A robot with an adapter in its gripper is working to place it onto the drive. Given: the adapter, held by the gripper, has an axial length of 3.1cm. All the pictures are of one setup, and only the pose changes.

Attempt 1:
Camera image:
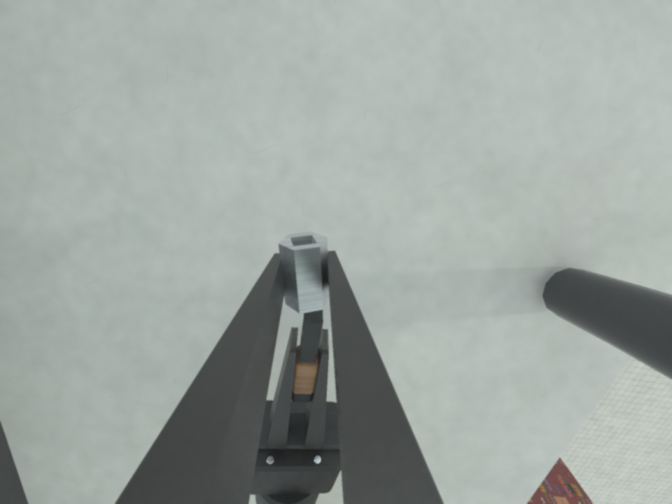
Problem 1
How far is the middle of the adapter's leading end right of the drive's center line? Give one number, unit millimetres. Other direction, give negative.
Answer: -3.7

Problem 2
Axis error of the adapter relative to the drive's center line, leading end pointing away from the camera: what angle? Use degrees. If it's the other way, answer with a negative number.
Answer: -11

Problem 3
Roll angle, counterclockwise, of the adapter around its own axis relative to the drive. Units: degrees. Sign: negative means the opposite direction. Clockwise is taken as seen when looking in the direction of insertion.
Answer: 12

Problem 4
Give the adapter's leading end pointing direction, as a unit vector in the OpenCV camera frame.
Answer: [0.02, 0.91, 0.42]

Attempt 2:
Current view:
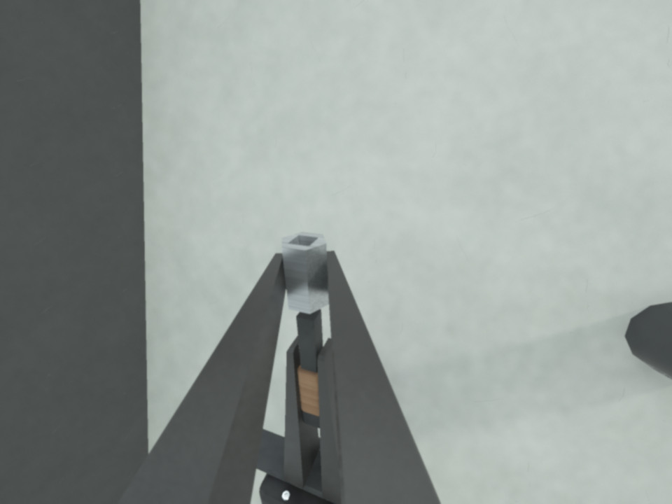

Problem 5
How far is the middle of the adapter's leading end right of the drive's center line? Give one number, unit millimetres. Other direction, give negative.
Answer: 0.0

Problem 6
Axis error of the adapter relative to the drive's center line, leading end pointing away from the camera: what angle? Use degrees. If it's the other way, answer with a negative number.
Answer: 0

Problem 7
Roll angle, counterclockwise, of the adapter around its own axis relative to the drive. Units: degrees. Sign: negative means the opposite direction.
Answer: 0

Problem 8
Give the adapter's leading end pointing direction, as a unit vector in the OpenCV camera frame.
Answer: [0.02, 0.91, 0.42]

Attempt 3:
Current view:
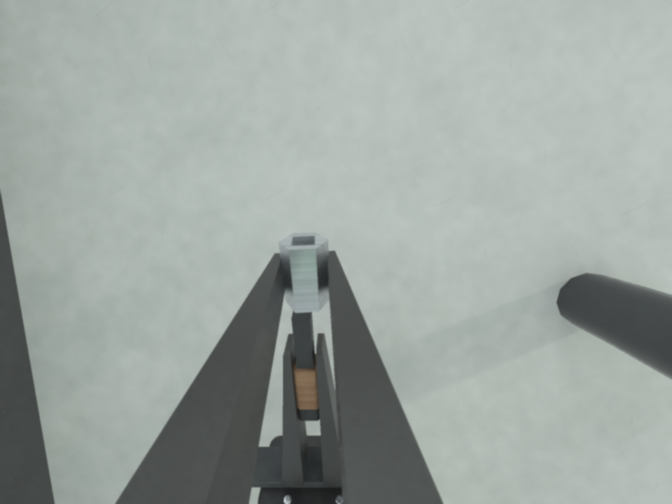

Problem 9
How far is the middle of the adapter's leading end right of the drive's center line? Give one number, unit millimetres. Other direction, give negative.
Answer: 3.5

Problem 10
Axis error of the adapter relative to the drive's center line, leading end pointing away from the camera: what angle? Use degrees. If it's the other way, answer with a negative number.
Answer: 0

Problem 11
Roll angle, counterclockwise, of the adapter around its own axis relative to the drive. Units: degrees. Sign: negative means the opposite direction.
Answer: 4

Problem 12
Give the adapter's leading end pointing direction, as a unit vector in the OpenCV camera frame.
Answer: [0.02, 0.90, 0.43]

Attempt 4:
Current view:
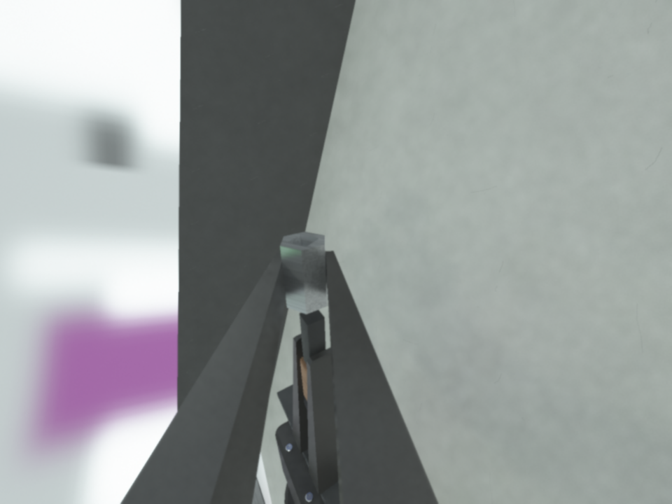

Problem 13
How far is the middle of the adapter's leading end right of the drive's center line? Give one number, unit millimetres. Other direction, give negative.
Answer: -1.4

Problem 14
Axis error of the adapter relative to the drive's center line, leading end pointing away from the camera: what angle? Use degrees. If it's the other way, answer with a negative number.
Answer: -6

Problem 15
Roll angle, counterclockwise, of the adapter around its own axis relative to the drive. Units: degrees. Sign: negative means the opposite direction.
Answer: 31

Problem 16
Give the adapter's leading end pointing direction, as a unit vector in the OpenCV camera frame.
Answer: [0.02, 0.91, 0.42]

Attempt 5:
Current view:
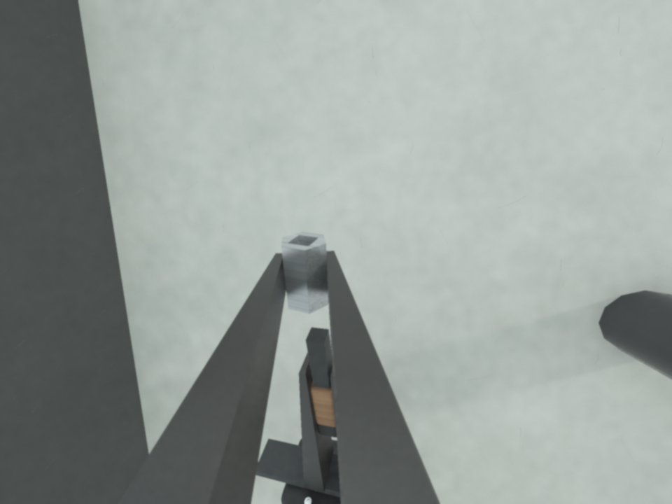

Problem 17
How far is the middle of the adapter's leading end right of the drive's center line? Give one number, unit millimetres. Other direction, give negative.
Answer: -2.0

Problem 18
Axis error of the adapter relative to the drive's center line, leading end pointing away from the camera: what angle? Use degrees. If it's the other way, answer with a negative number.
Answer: -2

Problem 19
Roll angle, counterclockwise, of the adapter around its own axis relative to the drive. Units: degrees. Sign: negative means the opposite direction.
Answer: -8

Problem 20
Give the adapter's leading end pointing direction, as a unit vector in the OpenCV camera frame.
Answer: [0.02, 0.91, 0.42]

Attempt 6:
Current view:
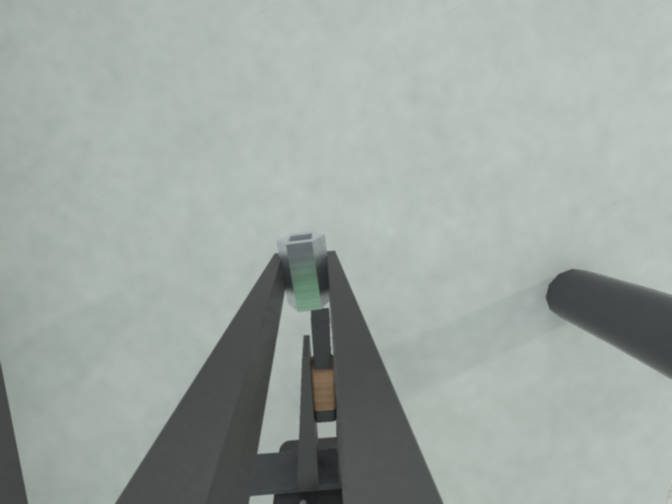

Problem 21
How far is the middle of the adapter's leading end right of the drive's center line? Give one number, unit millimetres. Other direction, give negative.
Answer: -4.3

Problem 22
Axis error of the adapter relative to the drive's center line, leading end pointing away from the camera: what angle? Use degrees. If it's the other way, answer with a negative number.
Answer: -7

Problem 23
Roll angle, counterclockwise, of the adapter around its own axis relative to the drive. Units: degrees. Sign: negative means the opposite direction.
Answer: 0

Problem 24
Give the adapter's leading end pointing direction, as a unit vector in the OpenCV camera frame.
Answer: [0.11, 0.95, 0.30]

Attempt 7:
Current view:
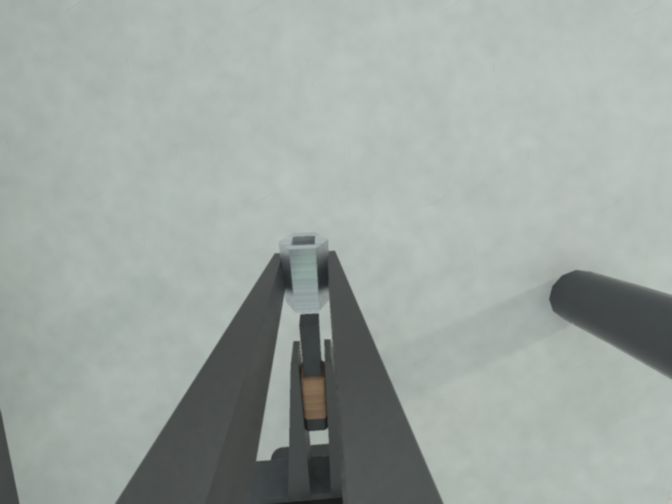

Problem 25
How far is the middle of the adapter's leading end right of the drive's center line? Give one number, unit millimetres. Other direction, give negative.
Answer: 0.0

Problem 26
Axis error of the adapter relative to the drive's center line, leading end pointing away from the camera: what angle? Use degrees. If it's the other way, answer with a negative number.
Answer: 0

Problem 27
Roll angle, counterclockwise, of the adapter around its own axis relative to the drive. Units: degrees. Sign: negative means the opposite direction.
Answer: 0

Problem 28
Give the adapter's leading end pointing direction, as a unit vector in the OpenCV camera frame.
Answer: [0.02, 0.91, 0.42]

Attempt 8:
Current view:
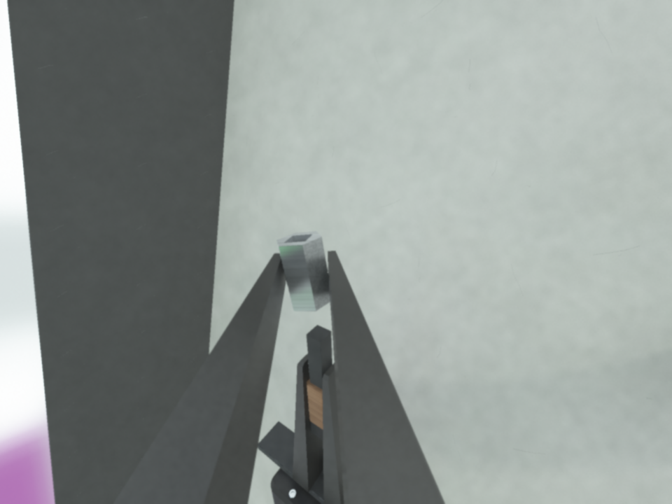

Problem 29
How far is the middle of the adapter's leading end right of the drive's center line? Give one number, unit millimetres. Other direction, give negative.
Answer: -2.6

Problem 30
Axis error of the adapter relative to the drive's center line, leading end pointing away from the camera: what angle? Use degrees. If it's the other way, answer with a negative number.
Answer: -6

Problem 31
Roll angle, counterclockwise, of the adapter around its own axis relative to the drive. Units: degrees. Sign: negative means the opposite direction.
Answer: 21

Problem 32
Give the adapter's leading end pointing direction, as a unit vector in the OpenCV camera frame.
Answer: [0.15, 0.93, 0.33]
